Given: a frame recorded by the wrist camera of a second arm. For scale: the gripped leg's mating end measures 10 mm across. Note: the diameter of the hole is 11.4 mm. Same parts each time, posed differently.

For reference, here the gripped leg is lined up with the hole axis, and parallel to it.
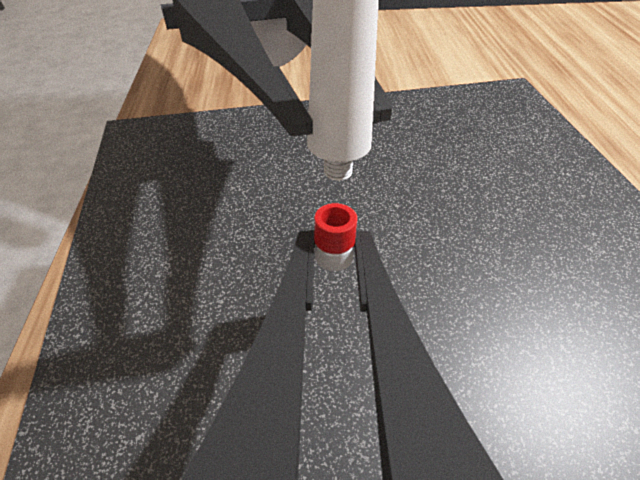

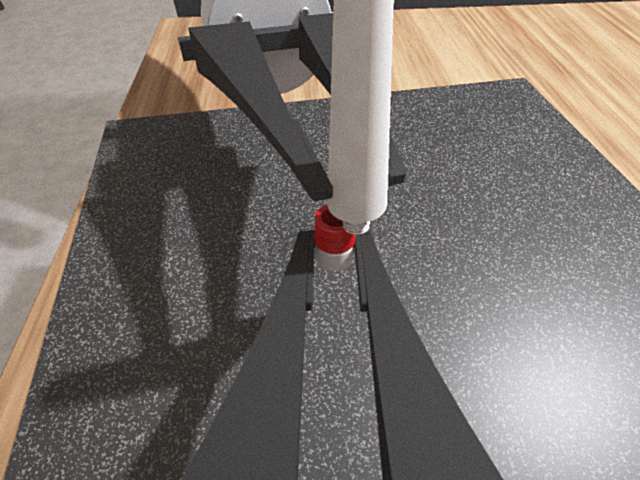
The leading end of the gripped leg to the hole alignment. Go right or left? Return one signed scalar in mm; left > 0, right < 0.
8
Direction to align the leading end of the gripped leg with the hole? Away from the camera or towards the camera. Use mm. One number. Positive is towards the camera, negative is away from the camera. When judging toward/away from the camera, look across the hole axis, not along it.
-5
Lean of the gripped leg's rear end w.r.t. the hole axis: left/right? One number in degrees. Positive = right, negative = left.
-3
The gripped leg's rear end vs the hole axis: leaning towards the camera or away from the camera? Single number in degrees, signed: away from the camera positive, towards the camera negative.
-1
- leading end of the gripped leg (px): (356, 225)
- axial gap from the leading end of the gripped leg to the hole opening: 1 mm

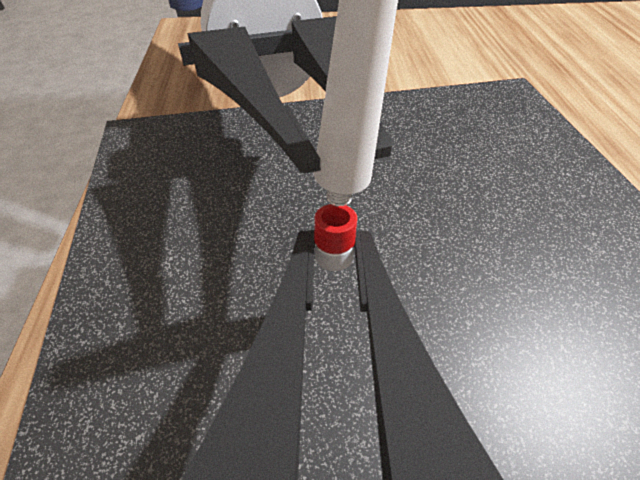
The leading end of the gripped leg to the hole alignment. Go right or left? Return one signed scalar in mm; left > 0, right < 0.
1
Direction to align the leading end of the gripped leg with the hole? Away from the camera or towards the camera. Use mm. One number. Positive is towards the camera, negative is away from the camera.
5
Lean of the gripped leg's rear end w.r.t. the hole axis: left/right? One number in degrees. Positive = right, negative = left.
4
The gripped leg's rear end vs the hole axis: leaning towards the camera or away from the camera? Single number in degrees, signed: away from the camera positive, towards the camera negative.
-3
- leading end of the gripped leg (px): (338, 197)
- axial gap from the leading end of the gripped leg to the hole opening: 5 mm

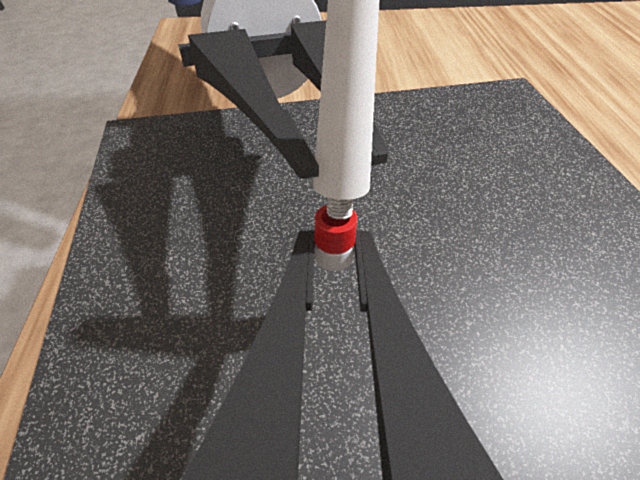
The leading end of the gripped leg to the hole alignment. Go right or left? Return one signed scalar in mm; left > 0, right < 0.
1
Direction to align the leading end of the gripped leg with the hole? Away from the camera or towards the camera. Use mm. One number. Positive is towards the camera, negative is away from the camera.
1
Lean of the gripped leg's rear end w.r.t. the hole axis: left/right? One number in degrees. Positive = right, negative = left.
1
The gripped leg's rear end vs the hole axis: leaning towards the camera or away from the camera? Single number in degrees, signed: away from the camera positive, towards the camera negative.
11
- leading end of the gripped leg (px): (339, 212)
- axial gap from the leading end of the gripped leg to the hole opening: 1 mm

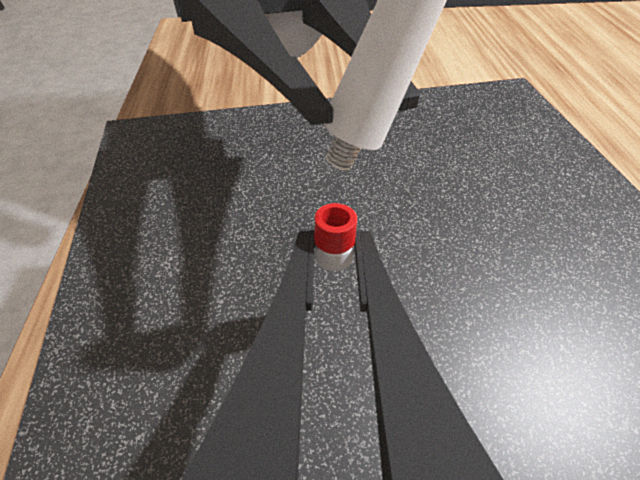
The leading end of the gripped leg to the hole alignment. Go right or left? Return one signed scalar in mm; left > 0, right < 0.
0
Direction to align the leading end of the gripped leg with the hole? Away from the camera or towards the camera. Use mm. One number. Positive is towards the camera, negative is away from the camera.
0
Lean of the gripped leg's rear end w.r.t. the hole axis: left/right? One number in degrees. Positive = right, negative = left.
20
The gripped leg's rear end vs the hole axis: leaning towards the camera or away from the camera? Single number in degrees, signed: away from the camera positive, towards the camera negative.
9
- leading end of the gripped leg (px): (338, 162)
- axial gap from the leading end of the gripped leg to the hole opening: 25 mm

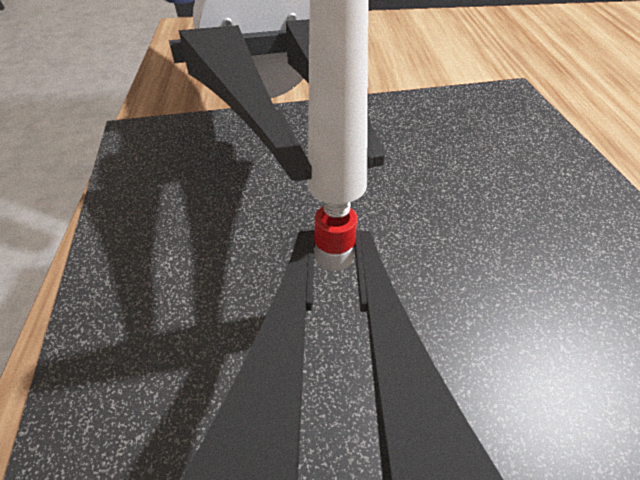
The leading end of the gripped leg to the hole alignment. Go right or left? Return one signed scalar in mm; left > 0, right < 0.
0
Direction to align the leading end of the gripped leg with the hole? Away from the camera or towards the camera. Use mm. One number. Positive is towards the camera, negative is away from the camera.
-1
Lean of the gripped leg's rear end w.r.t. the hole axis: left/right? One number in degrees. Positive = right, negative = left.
-2
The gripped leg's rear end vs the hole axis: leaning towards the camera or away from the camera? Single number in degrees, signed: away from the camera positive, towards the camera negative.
-1
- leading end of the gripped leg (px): (336, 208)
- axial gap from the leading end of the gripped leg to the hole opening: 5 mm

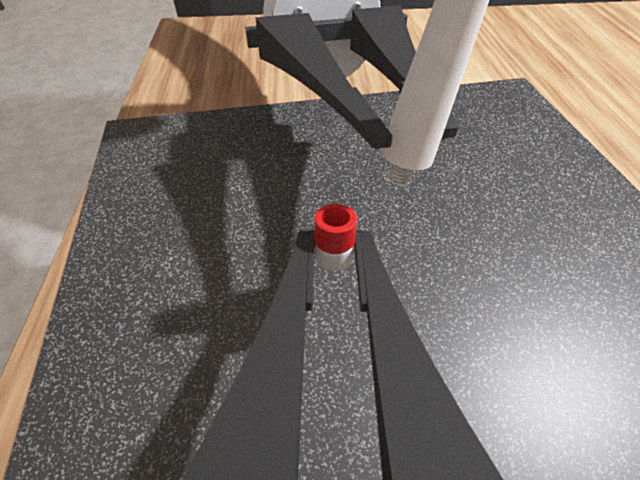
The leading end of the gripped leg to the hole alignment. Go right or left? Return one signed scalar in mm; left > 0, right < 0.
23
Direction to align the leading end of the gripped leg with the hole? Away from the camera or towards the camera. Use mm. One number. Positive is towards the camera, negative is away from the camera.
22
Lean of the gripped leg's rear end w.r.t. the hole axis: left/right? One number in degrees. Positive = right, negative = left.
8
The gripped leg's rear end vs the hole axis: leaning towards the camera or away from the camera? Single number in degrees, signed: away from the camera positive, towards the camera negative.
3
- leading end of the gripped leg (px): (398, 178)
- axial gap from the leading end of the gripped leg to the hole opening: 4 mm

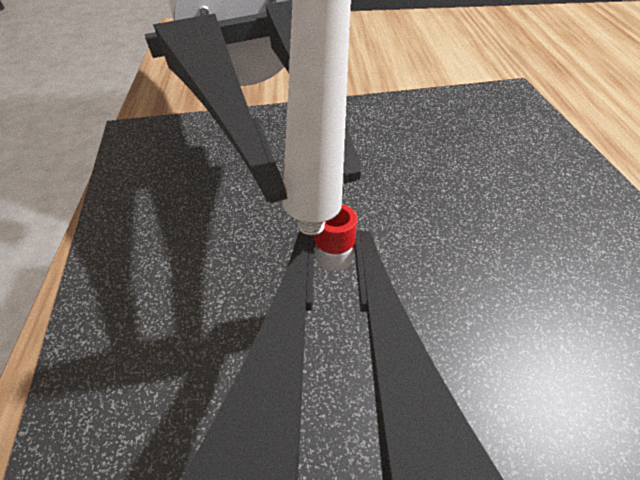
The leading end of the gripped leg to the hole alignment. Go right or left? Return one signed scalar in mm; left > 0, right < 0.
-9
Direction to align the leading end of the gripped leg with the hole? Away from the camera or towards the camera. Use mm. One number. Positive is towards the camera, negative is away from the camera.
-6
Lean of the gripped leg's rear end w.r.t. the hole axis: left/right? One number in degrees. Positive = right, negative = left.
3
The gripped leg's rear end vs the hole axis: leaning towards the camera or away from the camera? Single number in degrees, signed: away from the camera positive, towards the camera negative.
1
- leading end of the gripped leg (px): (310, 226)
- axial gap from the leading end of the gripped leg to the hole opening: 0 mm
